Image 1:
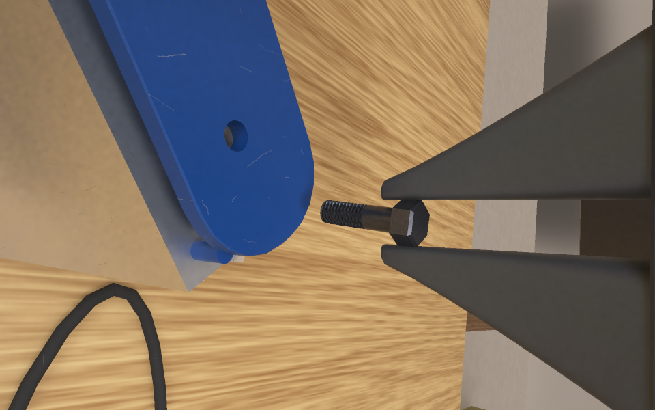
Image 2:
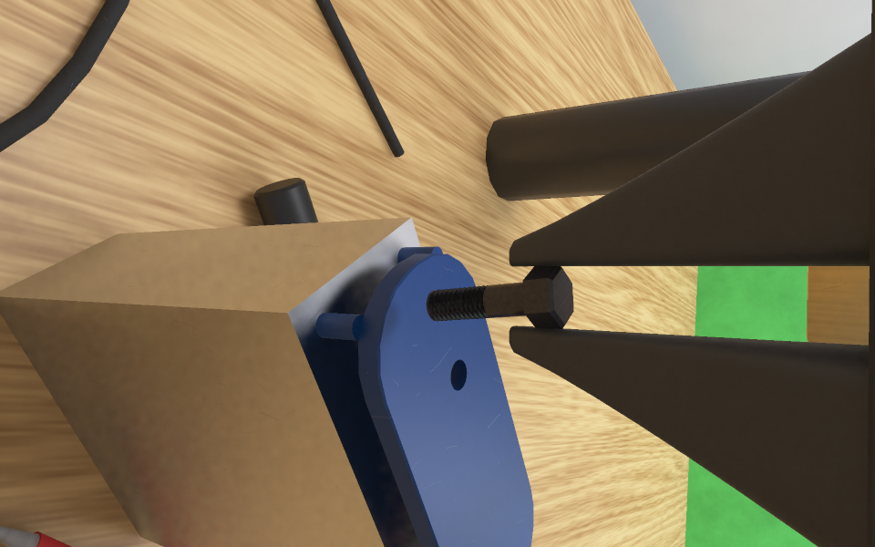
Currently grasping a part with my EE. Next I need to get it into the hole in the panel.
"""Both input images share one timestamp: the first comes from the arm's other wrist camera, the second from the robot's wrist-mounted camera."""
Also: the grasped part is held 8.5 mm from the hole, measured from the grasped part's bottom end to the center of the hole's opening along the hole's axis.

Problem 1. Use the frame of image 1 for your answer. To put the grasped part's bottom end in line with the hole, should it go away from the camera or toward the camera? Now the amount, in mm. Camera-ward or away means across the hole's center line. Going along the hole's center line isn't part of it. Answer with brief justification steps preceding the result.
Image 1: tip at [326, 211], hole at [236, 136]
Image 2: tip at [434, 305], hole at [458, 375]
Let g be the gap along the axis, d the offset away from image 1's camera, and s the offset downward in image 1
s ≈ 18.4 mm
In image 1 it looks 19.2 mm out along the axis: 0.68 g + 0.73 d - 0.09 s = 19.2
In image 2 it looks -5.8 mm out along the axis: 0.85 g - 0.5 d - 0.14 s = -5.8
Solving: g = 8.4 mm, d = 20.7 mm
Answer: toward, 20.7 mm
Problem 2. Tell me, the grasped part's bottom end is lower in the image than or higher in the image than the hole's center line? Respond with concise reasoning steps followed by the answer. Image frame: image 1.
Tip at [326, 211], hole at [236, 136]
Gap along the axis ≈ 8.5 mm
Pushed straight in, it lands at [300, 210]
Its miss has a component of 76.9 px down in the image
Scale that way ≈ 4.17 px/mm
Offset = 76.9 / 4.17 = 18.4 mm
Answer: lower
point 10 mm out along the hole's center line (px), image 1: [269, 132]
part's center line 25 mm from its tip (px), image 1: [418, 223]
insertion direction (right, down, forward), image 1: [-0.81, -0.01, 0.59]
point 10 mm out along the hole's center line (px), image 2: [498, 379]
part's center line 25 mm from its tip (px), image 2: [560, 296]
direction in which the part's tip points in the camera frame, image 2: [-0.83, 0.09, 0.55]
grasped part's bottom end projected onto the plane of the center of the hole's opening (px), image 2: [398, 304]
